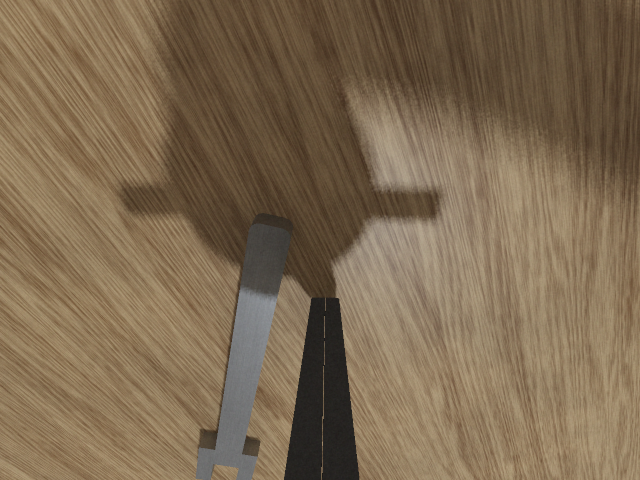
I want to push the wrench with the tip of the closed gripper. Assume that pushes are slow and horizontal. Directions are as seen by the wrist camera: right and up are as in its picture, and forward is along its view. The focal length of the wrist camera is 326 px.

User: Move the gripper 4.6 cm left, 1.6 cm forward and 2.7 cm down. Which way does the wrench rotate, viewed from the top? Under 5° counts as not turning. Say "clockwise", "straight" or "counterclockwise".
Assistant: counterclockwise

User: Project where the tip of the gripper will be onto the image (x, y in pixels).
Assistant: [240, 348]

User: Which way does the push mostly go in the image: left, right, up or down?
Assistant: left

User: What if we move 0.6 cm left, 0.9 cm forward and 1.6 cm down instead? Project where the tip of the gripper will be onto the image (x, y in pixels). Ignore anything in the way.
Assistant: [312, 330]

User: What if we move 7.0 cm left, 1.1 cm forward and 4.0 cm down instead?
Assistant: [191, 376]
